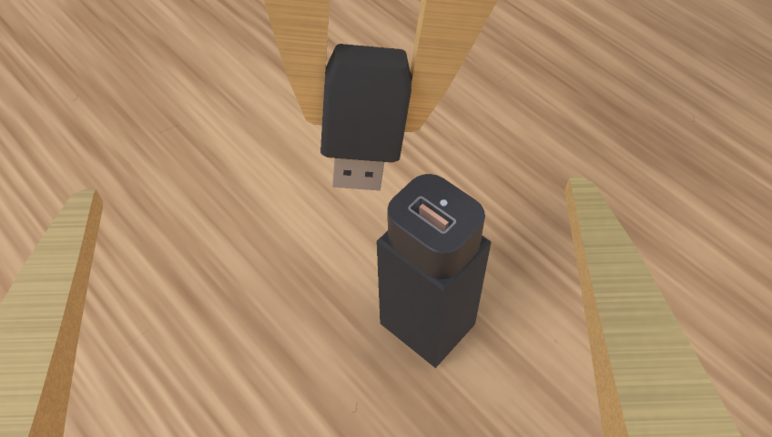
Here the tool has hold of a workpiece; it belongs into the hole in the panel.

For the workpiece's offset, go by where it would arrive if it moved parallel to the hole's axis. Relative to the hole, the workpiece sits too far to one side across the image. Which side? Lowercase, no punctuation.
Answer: left

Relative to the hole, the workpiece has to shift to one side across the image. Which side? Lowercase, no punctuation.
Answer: right

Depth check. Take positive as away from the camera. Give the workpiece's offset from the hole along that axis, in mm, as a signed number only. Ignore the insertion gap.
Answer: -5.9

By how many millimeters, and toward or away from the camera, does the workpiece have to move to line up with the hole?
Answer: 5.9 mm away from the camera.

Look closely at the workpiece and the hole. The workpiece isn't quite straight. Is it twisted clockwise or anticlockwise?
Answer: anticlockwise

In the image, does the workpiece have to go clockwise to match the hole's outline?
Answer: Yes.

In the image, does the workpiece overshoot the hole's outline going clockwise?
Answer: No.

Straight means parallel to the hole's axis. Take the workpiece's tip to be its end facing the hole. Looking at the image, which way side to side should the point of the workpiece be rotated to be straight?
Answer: Right

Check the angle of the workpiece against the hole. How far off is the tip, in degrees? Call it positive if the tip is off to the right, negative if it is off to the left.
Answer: -6.8°

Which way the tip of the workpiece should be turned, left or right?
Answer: It should be turned to the right.

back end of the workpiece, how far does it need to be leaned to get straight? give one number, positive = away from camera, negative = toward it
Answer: -7.6°
